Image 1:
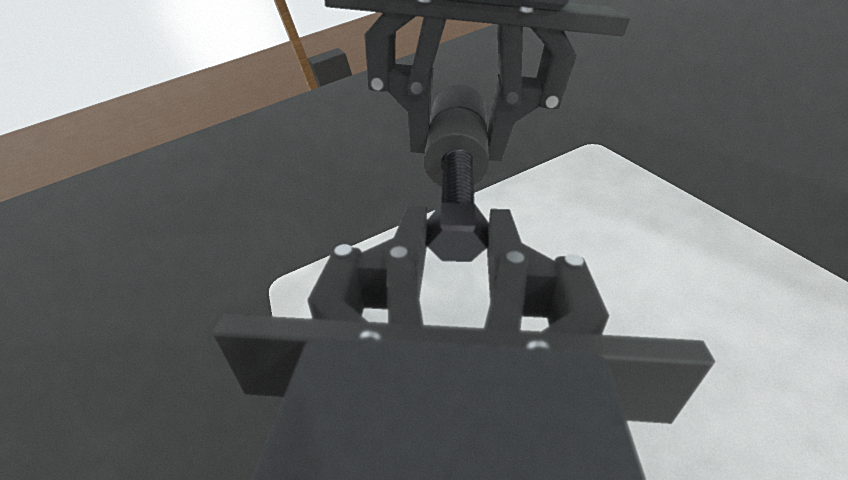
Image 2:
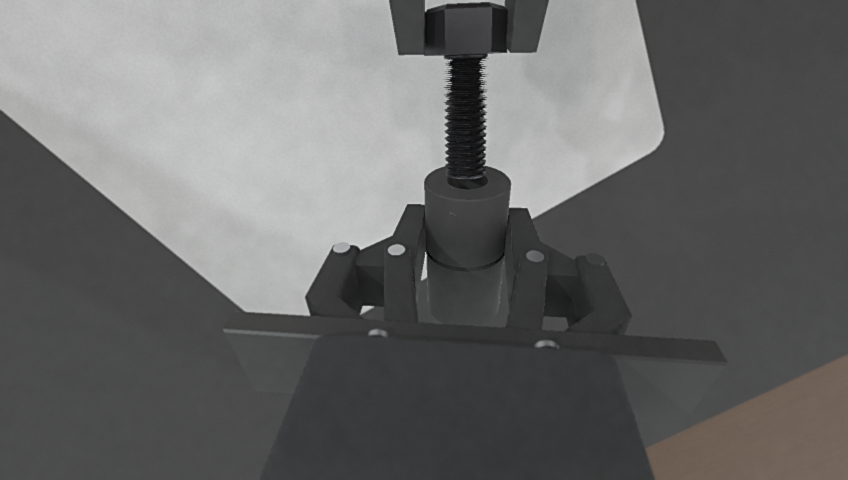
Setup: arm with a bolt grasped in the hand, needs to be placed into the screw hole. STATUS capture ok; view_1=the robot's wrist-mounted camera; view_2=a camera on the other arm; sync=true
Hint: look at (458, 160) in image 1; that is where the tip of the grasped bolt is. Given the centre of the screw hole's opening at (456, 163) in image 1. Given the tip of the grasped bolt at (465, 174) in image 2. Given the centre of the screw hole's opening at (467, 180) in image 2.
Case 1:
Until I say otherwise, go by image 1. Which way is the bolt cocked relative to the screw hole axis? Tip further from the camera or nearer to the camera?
Nearer
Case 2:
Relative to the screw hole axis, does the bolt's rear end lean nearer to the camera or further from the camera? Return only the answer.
Further
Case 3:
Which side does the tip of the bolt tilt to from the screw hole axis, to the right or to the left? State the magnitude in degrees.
Left, 1.1 degrees
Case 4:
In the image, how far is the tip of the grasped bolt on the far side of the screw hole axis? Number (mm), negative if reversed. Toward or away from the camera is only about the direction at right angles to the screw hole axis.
-3.6
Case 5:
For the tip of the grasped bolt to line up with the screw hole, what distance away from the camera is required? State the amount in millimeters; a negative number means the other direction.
+3.6
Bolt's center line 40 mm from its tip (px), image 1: (457, 241)
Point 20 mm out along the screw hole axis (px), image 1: (454, 192)
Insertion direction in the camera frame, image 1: [0.08, -0.66, 0.74]
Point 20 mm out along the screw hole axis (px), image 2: (469, 113)
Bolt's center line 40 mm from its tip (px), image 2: (465, 18)
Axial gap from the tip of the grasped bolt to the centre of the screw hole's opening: 3.4 mm
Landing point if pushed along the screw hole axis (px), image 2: (465, 185)
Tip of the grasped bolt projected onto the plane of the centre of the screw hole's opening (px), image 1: (458, 156)
